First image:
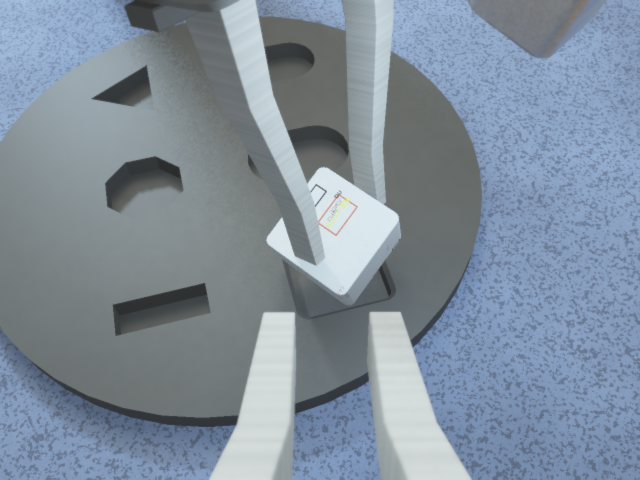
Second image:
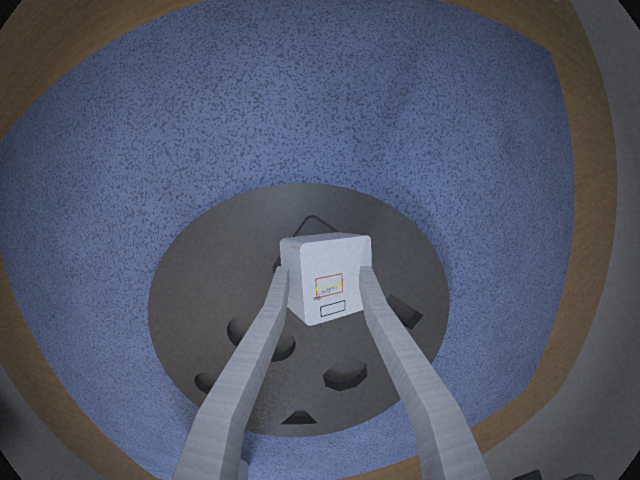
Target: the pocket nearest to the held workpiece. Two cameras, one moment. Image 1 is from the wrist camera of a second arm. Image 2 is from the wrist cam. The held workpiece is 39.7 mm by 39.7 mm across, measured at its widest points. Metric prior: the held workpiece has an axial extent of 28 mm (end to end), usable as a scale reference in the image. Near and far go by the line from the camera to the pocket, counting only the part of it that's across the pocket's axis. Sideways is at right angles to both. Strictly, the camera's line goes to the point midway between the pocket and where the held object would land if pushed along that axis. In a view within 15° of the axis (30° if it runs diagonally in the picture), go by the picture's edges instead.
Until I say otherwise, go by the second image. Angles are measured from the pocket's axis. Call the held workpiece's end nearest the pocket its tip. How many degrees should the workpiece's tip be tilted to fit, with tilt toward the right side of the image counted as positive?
21.2°
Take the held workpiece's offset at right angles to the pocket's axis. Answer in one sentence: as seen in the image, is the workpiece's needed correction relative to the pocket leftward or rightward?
Its needed correction is rightward.
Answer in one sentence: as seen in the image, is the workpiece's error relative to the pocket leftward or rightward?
Its error is leftward.
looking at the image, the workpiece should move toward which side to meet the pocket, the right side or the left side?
the right side
